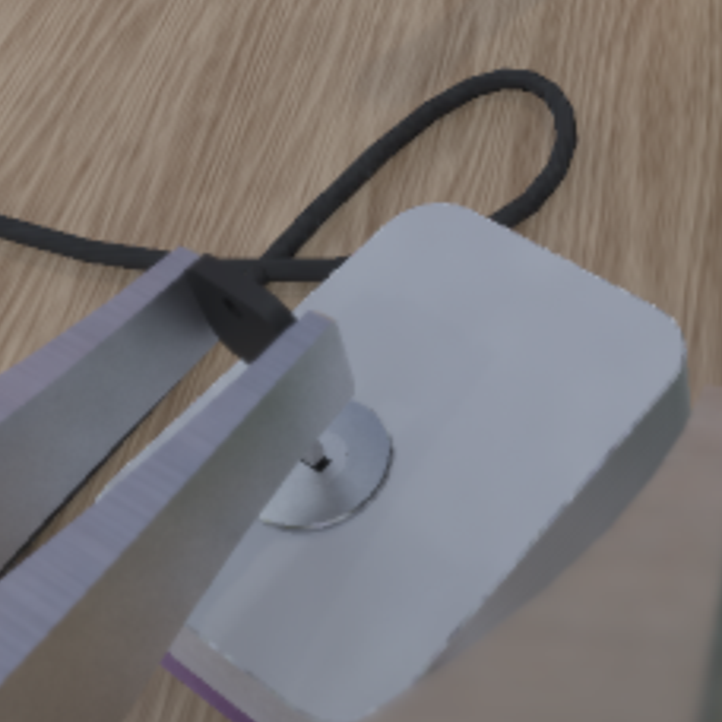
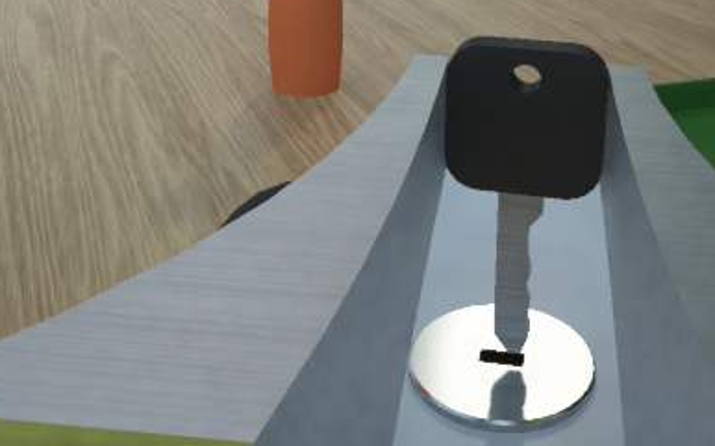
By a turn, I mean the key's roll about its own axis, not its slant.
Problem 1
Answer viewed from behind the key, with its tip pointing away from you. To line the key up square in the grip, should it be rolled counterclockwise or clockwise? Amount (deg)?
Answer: counterclockwise, 5.7 deg
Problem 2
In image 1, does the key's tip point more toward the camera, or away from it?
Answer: away
